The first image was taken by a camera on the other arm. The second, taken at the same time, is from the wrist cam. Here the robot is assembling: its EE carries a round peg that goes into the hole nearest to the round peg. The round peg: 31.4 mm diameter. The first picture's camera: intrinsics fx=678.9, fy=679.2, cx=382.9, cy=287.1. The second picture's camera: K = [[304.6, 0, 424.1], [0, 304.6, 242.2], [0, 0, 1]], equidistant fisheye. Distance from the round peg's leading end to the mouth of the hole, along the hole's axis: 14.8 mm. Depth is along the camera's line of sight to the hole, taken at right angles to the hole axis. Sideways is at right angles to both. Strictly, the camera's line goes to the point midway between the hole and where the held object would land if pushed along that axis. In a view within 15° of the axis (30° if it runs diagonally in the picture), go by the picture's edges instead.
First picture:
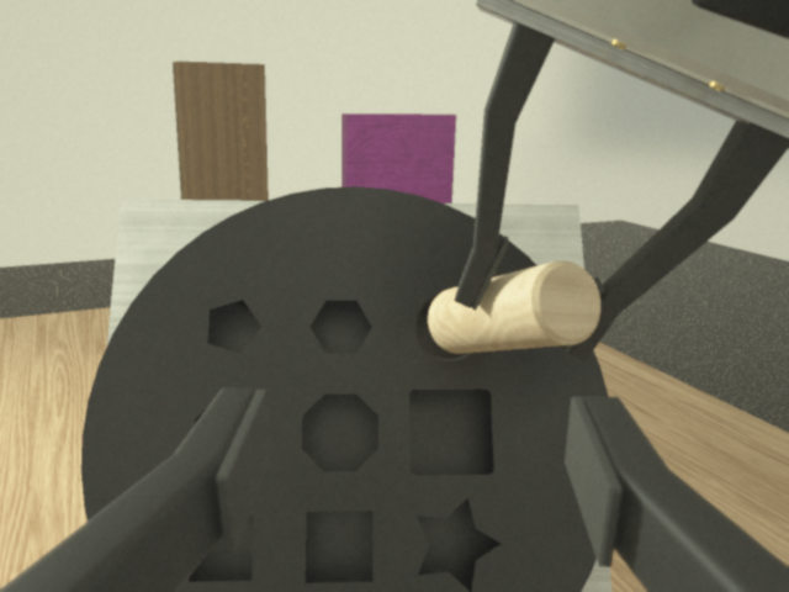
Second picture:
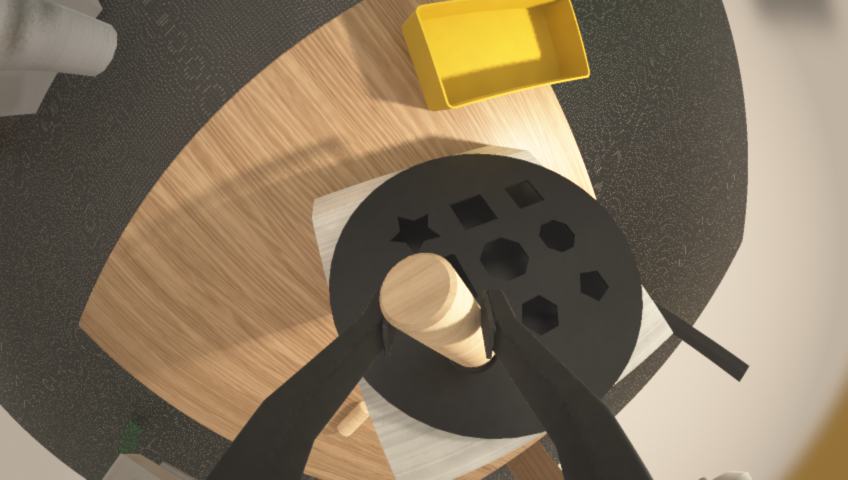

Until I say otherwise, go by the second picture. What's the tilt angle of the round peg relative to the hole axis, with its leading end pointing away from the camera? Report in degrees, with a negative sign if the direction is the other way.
10.5
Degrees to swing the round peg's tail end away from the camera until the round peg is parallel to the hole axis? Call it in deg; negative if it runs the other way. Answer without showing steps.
10.5
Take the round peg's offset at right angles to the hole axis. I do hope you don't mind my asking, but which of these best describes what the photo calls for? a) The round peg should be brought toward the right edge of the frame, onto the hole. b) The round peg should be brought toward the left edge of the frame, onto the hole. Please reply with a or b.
a
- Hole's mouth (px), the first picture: (448, 327)
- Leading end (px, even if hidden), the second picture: (473, 342)
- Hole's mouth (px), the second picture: (473, 348)
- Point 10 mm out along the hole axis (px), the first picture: (451, 323)
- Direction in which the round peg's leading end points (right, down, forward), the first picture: [-0.39, 0.13, 0.91]
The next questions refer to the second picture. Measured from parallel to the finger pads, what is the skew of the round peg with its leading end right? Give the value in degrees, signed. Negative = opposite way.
20.5
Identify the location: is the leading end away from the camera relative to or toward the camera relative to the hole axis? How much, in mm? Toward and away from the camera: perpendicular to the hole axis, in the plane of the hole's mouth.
Toward, 1 mm
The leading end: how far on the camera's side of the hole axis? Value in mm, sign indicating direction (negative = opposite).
1
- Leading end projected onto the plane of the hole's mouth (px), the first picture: (450, 327)
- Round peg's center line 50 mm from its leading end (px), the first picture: (513, 311)
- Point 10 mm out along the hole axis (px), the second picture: (474, 343)
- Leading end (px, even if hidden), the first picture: (455, 321)
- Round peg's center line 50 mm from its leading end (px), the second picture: (447, 318)
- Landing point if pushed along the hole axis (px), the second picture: (471, 348)
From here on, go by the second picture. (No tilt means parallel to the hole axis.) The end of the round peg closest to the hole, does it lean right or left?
It leans right.
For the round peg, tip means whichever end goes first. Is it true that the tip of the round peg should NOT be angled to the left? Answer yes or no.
no
